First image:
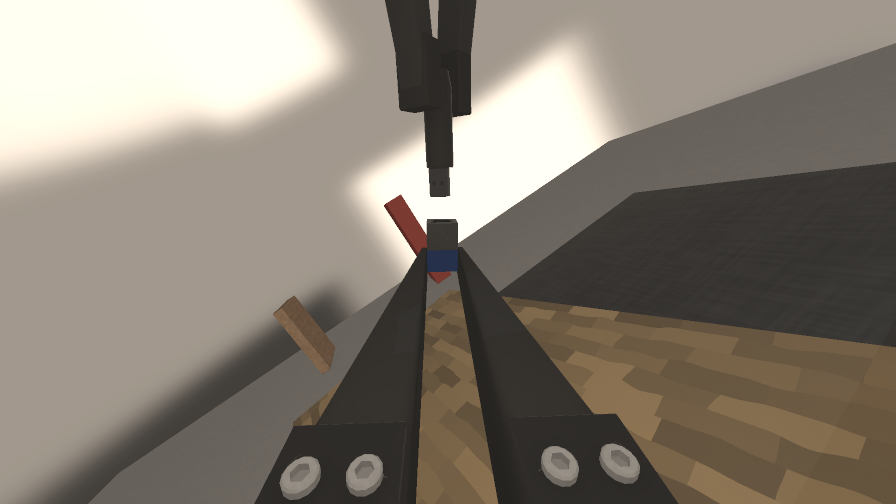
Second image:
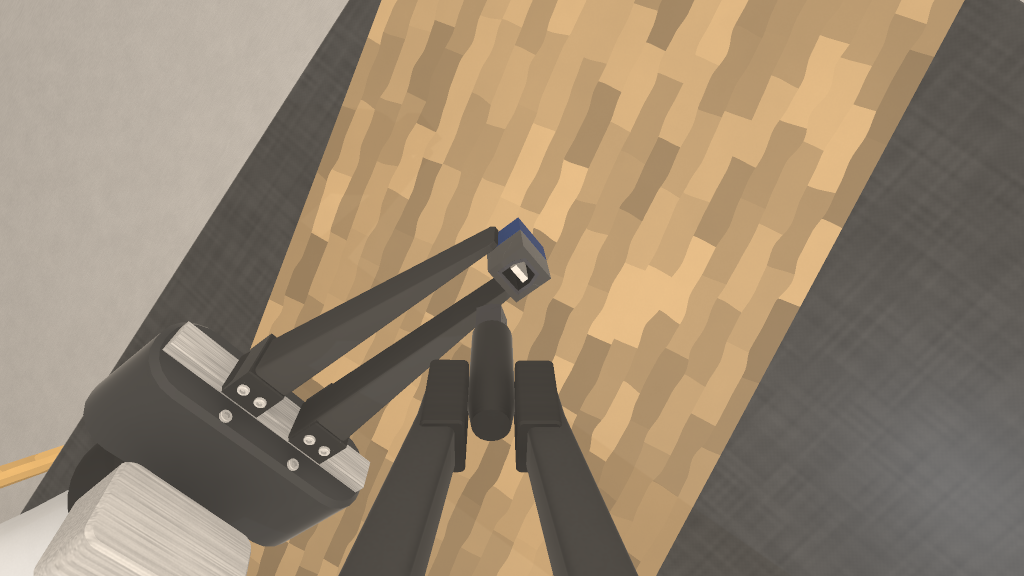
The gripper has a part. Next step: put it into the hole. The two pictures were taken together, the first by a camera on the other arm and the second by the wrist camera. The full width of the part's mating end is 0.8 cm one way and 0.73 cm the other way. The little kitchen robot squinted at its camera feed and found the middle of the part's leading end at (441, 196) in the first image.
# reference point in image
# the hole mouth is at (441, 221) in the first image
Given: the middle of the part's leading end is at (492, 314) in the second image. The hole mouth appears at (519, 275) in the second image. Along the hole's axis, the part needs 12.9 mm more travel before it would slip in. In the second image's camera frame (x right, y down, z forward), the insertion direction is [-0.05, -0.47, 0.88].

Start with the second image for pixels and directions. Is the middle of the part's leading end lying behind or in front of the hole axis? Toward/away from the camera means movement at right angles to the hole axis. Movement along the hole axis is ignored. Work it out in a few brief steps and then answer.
The second image: tip at (492, 314), hole at (519, 275)
The first image: tip at (441, 196), hole at (441, 221)
Let g be the gap along the axis, d the offset away from the second image's camera, and s the offset to the right in the second image
s ≈ -9.7 mm
In the second image it looks 10.7 mm out along the axis: 0.47 g + 0.88 d + 0.05 s = 10.7
In the first image it looks 11.1 mm out along the axis: 0.99 g - 0.08 d + 0.13 s = 11.1
Solving: g = 13.0 mm, d = 5.8 mm
Answer: behind
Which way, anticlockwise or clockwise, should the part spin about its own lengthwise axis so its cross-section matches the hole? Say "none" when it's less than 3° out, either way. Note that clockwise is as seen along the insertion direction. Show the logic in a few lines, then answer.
Across its tip, its midline runs from (481, 318) to (503, 311)
Matched to the hole, that would run from (483, 321) to (501, 308)
So it's rolled about 19° clockwise
Answer: anticlockwise
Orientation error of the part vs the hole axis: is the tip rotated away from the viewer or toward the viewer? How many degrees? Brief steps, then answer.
Tip at (492, 314)
30 mm back along its center line: (491, 374)
If it were straight, that would be at (495, 375)
The difference has a component of 1.3 px toward the viewer
At about 3.1 px/mm, that's 1.3 / 3.1 = 0.4 mm
Its rear end leans asin(0.4 / 30) = 1° that way, so its tip points away from the viewer
Answer: 1° away
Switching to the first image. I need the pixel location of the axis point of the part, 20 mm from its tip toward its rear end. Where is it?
(439, 148)
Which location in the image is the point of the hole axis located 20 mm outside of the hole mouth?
(441, 179)
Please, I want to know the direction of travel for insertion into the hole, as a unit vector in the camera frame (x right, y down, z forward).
[0.00, 0.97, 0.25]
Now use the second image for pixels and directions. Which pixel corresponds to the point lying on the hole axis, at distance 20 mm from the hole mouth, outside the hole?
(524, 307)
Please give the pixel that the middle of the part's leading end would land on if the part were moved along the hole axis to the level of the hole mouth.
(491, 293)
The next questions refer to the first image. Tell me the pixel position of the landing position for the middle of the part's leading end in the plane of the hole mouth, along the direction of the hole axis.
(441, 224)
